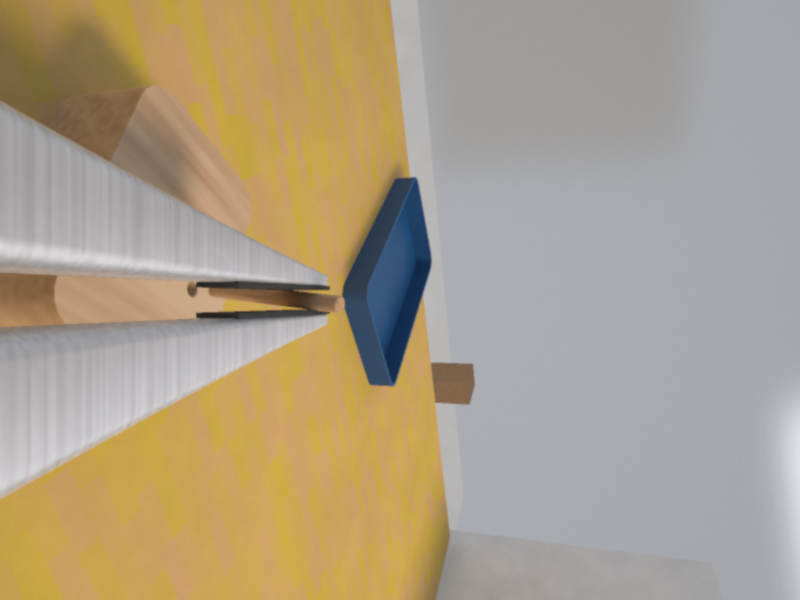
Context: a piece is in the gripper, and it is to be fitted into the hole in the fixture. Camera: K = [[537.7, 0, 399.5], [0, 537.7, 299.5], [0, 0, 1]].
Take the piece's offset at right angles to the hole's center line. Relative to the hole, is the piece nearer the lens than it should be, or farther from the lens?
Nearer

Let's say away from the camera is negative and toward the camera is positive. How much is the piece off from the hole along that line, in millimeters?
+6.3 mm

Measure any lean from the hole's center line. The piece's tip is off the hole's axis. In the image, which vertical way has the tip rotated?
Up

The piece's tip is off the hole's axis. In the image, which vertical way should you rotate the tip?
Down

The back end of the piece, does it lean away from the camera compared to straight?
No

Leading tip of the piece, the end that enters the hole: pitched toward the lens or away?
Away

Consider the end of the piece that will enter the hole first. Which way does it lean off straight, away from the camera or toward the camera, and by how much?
Away from the camera, 10°
